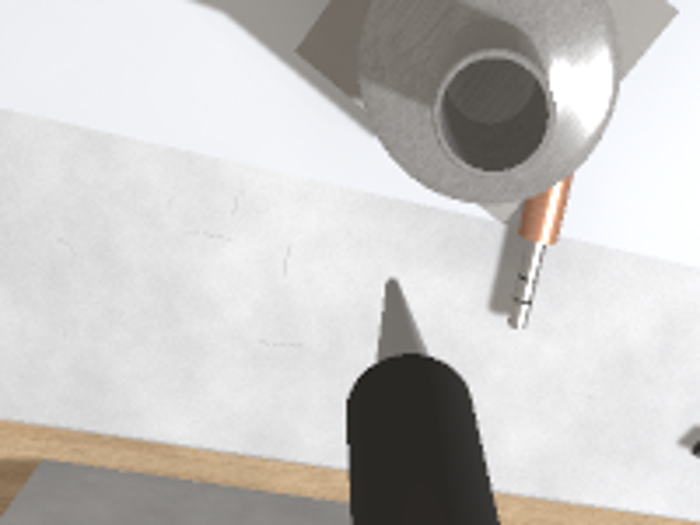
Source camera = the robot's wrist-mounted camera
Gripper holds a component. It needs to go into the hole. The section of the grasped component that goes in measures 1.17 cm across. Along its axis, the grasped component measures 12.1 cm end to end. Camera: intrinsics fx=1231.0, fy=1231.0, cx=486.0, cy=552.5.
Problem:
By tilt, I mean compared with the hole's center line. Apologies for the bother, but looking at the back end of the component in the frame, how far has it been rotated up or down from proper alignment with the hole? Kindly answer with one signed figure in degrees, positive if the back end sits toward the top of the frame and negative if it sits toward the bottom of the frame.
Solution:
-7°
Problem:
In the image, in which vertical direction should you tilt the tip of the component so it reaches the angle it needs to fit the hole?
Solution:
Down
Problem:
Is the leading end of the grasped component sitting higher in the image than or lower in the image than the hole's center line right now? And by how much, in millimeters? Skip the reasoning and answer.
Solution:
28.7 mm lower
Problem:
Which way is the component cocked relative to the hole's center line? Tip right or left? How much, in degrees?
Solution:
6° left
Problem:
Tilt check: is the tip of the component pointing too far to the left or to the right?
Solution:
left
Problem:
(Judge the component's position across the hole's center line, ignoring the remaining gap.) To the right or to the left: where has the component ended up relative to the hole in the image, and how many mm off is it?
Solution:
To the left, 18.2 mm
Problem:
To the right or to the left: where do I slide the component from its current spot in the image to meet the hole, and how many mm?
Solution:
To the right, 18.2 mm
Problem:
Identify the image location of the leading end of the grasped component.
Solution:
(392, 284)
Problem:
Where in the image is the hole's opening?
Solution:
(494, 115)
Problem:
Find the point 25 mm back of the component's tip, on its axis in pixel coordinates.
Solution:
(400, 345)
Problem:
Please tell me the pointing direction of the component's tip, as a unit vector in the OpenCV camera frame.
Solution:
[-0.12, -0.58, 0.81]
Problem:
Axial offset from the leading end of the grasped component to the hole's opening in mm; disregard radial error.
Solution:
Can't tell exactly from nearly end-on: roughly 0 to 8 mm. A side view would help.
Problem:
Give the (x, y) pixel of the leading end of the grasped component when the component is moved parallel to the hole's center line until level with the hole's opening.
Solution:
(392, 283)
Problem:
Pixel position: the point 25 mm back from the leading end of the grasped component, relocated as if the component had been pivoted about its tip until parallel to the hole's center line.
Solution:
(384, 329)
